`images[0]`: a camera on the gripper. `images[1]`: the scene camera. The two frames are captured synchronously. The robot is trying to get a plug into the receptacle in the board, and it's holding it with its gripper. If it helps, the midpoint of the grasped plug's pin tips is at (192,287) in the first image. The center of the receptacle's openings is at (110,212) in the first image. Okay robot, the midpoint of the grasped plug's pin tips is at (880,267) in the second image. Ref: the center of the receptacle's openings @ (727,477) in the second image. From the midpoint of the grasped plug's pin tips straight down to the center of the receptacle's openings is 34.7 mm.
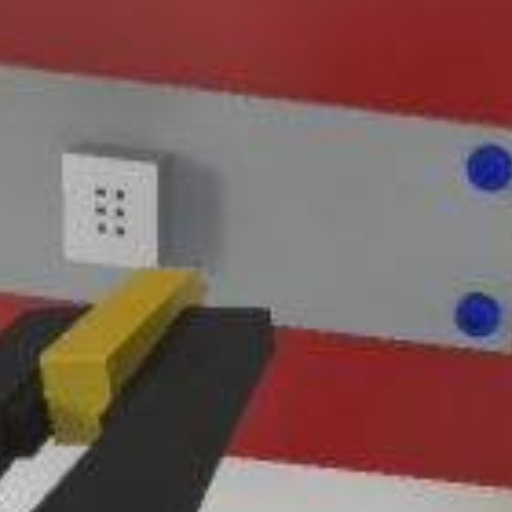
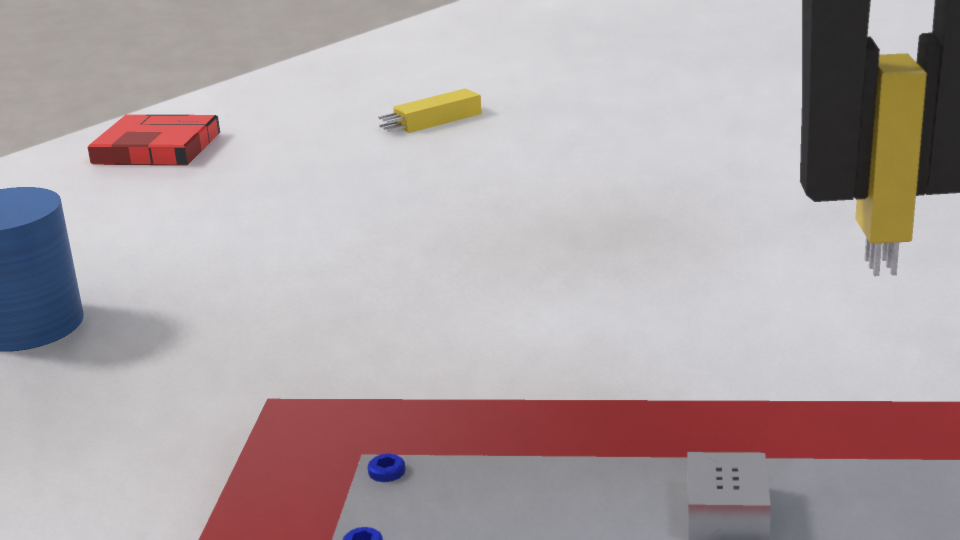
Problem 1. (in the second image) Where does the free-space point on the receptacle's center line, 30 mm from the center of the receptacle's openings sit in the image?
(729,308)
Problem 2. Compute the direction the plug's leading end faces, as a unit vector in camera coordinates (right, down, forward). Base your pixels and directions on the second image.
[0.05, 0.90, 0.43]
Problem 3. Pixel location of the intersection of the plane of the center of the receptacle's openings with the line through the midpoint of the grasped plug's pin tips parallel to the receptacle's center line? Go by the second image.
(868,465)
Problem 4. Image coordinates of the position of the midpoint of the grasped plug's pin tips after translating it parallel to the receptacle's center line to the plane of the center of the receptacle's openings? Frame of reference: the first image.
(276,204)
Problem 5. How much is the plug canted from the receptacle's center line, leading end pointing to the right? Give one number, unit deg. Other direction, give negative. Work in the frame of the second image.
-0.9
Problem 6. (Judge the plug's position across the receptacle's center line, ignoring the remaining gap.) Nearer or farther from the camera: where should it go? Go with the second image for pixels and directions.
nearer
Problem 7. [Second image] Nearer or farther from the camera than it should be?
farther
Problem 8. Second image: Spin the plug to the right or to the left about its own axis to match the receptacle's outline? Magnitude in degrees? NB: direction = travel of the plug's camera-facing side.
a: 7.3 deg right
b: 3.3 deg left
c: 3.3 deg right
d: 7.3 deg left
d
